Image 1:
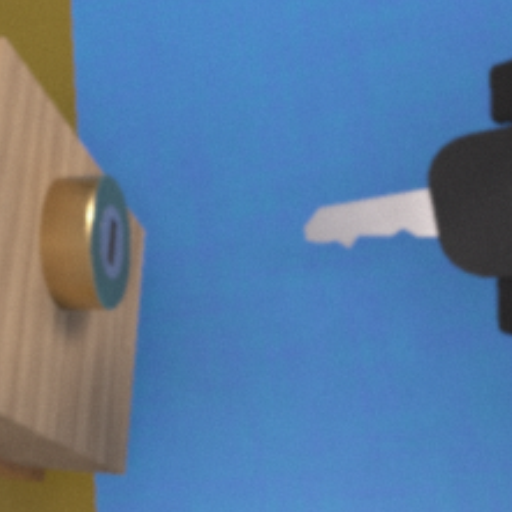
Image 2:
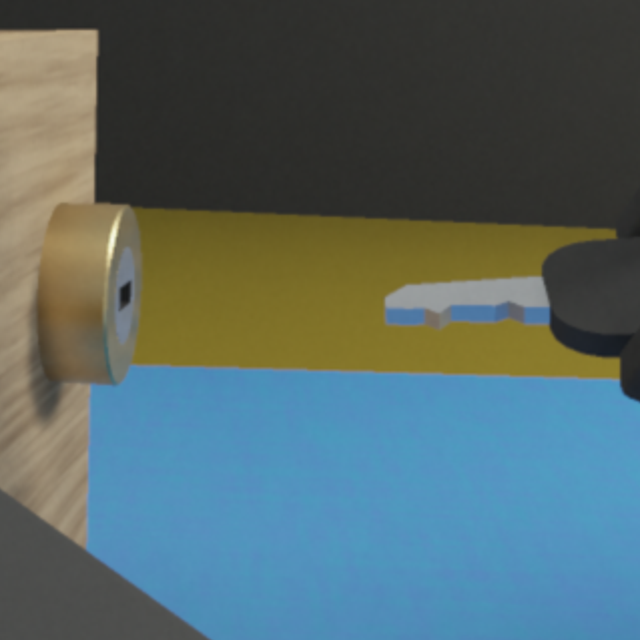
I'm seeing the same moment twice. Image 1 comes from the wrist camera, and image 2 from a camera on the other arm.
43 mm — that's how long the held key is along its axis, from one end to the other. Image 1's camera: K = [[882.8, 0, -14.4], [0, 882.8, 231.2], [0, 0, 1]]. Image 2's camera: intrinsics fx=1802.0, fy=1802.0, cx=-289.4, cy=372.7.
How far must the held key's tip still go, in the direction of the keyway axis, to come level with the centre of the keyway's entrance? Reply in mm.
35 mm
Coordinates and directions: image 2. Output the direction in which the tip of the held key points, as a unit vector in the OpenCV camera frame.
[-0.95, 0.06, 0.31]
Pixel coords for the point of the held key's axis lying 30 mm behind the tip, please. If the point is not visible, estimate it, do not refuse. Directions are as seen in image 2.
[629, 295]
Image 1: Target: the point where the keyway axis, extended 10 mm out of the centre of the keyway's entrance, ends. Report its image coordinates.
[163, 240]
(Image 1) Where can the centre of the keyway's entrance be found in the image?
[112, 242]
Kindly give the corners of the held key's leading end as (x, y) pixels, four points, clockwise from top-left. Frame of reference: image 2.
[384, 297], [385, 307], [386, 323], [385, 314]
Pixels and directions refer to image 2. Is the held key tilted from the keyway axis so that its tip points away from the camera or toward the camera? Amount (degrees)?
toward, 5 degrees
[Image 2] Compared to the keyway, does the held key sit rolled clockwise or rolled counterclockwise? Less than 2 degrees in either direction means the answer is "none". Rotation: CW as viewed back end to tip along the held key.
counterclockwise
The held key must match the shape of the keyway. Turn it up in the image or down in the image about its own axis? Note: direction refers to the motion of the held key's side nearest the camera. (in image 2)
up
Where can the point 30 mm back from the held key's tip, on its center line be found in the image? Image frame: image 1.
[503, 201]
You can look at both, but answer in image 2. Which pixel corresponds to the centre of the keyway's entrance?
[124, 295]
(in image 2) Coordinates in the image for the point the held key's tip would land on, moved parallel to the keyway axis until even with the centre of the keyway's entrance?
[125, 299]
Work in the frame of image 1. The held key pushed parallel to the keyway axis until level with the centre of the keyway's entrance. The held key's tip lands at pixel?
[113, 239]
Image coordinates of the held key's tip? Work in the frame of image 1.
[306, 233]
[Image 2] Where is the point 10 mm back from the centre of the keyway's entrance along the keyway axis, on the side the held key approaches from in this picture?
[196, 298]
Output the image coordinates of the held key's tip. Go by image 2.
[385, 310]
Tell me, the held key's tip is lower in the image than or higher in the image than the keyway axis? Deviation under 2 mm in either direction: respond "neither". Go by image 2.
neither
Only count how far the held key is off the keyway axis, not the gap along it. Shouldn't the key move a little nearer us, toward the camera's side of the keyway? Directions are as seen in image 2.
Yes
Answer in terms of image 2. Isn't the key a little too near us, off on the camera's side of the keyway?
No
